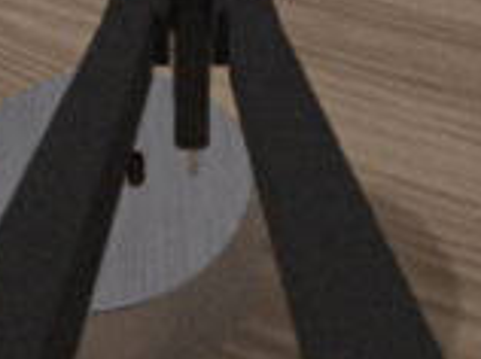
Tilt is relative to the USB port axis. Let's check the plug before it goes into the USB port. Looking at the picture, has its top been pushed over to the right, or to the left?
Right
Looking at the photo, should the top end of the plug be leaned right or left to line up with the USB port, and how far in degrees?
Left, 7°
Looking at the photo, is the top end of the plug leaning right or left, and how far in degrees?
Right, 7°
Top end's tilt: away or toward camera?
away
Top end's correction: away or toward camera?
toward
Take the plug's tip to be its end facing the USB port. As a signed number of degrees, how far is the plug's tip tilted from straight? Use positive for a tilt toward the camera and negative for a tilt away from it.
+8°
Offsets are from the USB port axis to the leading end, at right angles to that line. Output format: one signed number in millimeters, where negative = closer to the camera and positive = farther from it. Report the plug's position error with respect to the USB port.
-17.2
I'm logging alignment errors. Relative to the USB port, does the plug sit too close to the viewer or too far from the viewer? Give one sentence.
It sits too close to the viewer.
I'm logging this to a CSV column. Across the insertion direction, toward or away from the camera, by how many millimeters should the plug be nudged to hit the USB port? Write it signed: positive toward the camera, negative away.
-17.2
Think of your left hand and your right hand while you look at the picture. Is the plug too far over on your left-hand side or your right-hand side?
It's too far over on the right-hand side.
